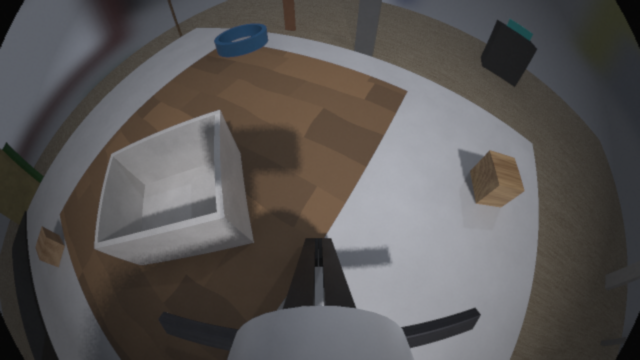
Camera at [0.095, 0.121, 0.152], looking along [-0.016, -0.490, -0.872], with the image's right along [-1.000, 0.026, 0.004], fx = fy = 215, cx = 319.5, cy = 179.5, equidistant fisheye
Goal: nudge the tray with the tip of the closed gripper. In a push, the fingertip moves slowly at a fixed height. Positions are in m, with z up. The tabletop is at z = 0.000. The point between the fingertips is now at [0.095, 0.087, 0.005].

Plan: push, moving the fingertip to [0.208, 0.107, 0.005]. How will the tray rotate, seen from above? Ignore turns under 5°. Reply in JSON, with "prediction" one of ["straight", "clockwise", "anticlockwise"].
{"prediction": "straight"}

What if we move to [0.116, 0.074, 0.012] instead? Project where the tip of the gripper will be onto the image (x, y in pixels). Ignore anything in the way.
[287, 221]

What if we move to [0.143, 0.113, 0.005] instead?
[248, 277]
